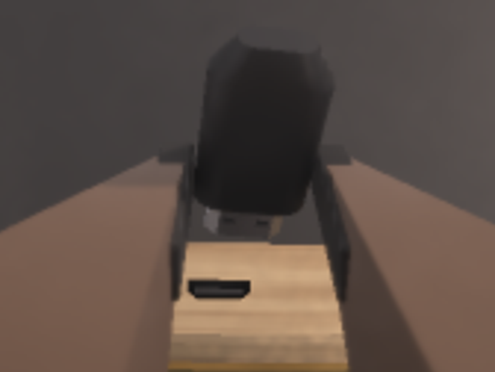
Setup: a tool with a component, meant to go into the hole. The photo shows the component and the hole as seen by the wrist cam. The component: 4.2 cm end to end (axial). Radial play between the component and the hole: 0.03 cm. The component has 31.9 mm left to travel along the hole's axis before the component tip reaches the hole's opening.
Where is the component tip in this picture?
(242, 228)
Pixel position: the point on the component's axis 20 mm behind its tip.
(257, 148)
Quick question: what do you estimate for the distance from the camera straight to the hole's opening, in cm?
16.3 cm
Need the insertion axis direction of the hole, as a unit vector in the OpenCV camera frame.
[-0.01, 0.69, 0.73]
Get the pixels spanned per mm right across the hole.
4.4
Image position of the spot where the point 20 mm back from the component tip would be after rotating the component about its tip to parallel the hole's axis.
(244, 162)
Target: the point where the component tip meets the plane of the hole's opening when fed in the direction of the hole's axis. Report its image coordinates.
(239, 305)
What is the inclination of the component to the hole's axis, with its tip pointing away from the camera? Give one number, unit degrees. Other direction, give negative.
-10
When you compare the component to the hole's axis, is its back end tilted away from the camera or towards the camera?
away
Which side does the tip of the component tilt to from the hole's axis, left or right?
left
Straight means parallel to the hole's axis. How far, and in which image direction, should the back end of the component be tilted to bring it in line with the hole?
6° to the left
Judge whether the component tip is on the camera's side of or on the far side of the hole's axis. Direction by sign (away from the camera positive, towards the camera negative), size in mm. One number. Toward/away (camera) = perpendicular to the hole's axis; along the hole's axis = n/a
-4.2
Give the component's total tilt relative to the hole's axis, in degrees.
11
